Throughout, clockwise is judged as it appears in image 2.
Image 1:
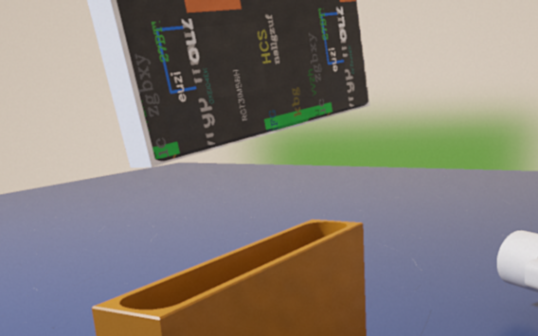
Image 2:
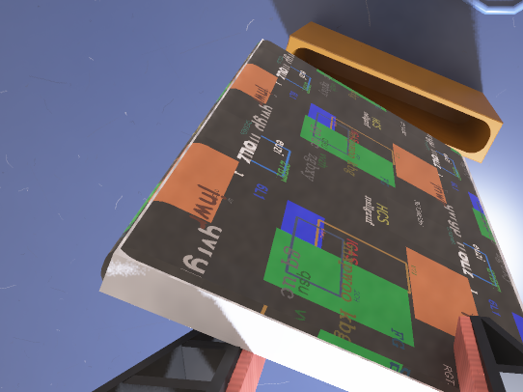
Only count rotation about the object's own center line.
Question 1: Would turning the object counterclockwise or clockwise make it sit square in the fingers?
Counterclockwise
